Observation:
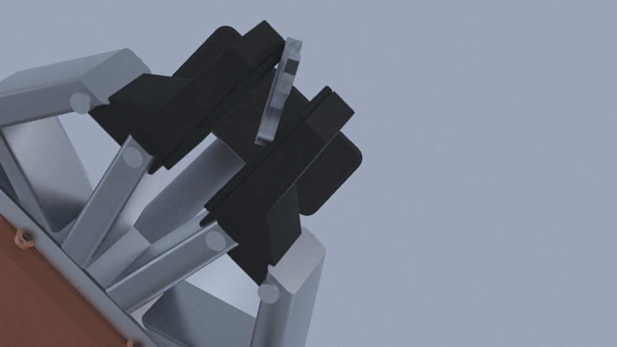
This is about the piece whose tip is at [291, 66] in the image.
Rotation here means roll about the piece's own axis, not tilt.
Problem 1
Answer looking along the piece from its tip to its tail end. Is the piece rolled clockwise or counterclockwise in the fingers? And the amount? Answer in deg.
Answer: 29° counterclockwise
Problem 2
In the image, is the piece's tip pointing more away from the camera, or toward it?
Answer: Toward
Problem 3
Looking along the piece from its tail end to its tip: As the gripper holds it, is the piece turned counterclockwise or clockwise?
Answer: Clockwise
